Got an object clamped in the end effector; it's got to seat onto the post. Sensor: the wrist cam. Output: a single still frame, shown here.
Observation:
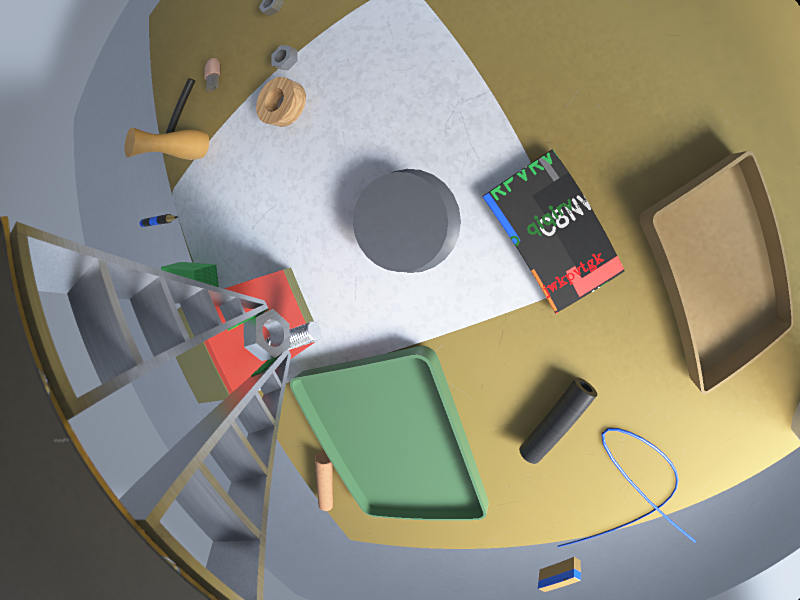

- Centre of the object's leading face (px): [260, 337]
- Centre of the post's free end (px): [315, 331]
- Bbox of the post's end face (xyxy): [308, 321, 321, 340]
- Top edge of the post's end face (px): [311, 321]
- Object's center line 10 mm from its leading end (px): [273, 333]
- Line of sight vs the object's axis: 38 degrees
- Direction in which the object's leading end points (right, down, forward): [-0.86, 0.25, 0.44]
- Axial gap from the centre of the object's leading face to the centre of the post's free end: 3.8 mm
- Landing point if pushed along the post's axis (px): [255, 338]
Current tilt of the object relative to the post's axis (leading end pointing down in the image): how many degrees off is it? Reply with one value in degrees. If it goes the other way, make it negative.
-2
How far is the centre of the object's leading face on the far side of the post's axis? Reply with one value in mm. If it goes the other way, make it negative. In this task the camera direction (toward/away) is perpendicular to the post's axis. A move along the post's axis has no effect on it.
-42.9
